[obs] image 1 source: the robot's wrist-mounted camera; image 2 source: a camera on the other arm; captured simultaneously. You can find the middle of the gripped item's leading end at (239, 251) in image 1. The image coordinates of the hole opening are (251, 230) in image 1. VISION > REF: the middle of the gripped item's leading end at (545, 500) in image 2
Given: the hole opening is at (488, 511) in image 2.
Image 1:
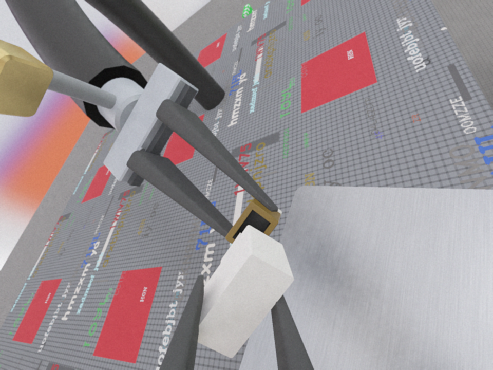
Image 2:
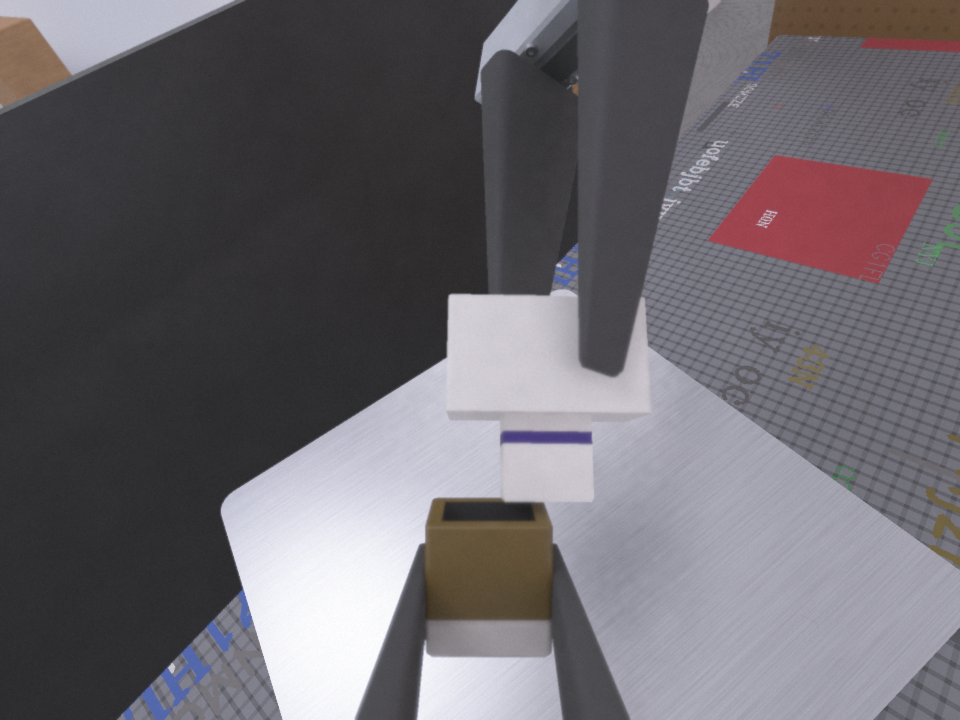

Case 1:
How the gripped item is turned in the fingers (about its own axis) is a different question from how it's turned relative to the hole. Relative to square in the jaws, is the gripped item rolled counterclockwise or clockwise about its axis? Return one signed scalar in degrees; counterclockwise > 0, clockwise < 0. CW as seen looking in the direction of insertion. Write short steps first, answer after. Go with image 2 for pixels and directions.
Across its tip, its midline runs from (503, 500) to (586, 501)
Square in the fingers, that would run from (511, 501) to (575, 500)
So it's rolled about 31° clockwise
Answer: -31
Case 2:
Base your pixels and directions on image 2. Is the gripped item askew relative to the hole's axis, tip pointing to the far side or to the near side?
Near side
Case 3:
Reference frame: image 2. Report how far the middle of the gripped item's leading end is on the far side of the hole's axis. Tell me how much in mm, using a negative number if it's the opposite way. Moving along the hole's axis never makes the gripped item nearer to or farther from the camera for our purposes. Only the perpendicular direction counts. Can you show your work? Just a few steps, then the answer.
Image 2: tip at (545, 500), hole at (488, 511)
Image 1: tip at (239, 251), hole at (251, 230)
Let g be the gap along the axis, d the offset away from image 2's camera, and s the offset to the right in image 2
s ≈ 14.8 mm
In image 2 it looks 2.7 mm out along the axis: 0.94 g + 0.34 d - 0.02 s = 2.7
In image 1 it looks 1.2 mm across the axis (right is positive): 0.99 d - 0.11 s = 1.2
Solving: g = 2.2 mm, d = 2.9 mm
Answer: 2.9
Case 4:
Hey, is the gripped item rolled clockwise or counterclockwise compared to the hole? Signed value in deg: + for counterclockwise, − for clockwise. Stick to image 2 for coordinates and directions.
1
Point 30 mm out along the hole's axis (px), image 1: (241, 245)
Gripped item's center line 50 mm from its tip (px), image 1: (240, 305)
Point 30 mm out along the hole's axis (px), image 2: (488, 396)
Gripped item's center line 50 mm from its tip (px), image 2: (541, 318)
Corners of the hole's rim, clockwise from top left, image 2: (445, 501), (530, 501), (536, 521), (441, 521)
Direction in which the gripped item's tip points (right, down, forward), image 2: [-0.01, 0.98, -0.22]
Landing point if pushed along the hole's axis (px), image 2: (544, 508)
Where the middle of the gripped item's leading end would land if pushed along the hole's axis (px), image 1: (240, 249)
